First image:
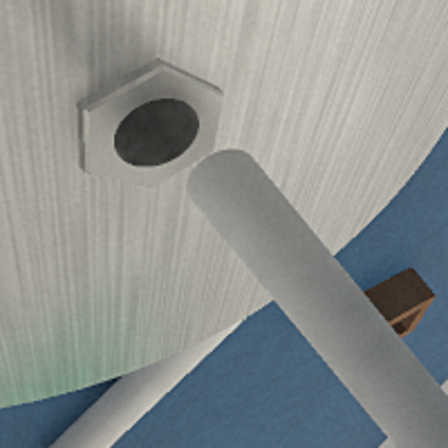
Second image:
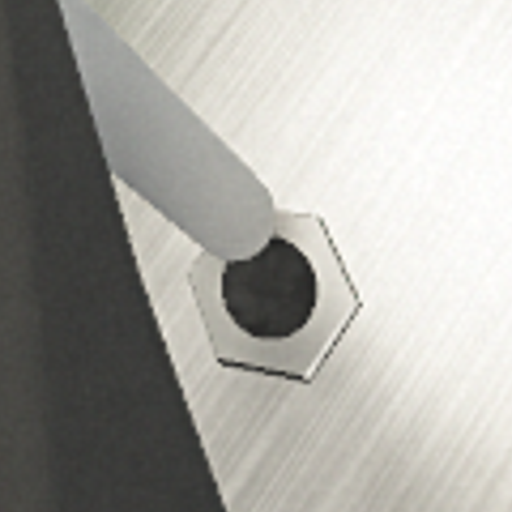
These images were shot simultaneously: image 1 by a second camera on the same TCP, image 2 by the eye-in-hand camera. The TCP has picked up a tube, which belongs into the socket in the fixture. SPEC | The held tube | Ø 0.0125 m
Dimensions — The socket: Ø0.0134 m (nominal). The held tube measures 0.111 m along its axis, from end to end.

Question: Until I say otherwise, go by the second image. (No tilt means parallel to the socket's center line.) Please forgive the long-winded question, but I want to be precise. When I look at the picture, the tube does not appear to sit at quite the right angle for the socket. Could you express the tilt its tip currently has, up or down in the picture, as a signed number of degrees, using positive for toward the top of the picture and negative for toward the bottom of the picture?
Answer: +4.3°
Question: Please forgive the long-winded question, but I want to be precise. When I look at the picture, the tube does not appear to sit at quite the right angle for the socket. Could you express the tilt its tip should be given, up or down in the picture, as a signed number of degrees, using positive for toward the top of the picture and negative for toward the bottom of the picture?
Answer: -4.3°
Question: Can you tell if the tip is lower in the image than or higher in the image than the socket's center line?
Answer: higher
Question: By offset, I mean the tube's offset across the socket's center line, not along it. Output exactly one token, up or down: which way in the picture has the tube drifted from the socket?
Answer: up
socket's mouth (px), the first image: x=158, y=134
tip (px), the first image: x=222, y=178
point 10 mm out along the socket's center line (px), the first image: x=204, y=188
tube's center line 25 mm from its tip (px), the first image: x=319, y=296
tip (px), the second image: x=231, y=213
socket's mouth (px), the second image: x=268, y=286
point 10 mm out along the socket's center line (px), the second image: x=241, y=258
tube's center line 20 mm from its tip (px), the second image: x=176, y=162
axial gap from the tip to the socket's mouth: 6.3 mm
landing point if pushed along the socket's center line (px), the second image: x=247, y=231
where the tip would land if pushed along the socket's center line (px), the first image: x=196, y=147
